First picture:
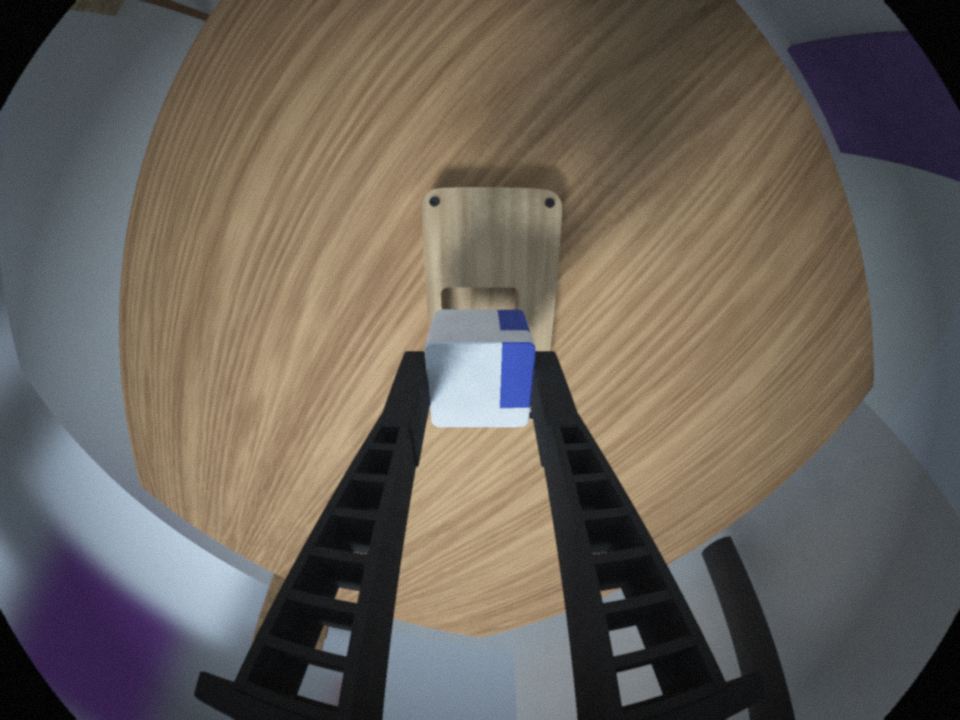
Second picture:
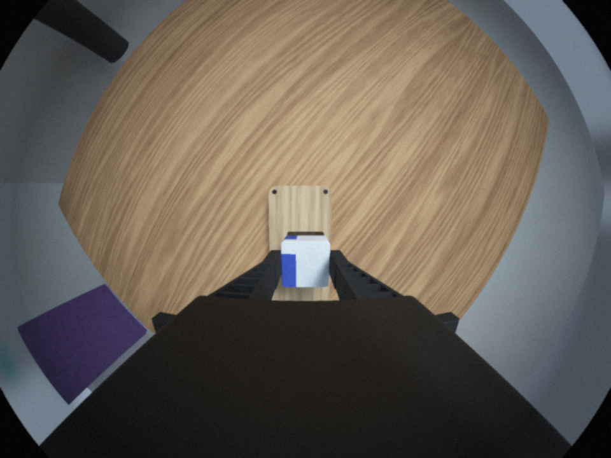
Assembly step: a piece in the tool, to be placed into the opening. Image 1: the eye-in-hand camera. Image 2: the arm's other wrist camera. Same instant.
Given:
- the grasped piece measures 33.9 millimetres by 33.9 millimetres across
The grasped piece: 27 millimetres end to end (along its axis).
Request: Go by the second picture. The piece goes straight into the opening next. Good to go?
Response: Yes. It's lined up and straight, so slide it straight in.
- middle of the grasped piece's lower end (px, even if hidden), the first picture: (479, 349)
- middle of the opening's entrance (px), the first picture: (479, 323)
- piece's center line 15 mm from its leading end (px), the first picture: (479, 369)
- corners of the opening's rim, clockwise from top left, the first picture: (440, 287), (519, 287), (515, 356), (444, 356)
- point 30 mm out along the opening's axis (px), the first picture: (479, 356)
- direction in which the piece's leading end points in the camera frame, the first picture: [-0.01, -0.51, 0.86]
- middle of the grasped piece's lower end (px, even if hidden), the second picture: (305, 256)
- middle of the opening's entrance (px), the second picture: (305, 249)
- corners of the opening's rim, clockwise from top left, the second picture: (286, 231), (324, 231), (323, 267), (287, 267)
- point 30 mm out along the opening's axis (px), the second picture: (305, 257)
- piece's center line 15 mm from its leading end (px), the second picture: (305, 260)
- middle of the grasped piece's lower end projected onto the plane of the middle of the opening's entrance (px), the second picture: (305, 249)
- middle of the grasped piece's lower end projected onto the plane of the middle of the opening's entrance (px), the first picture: (479, 323)
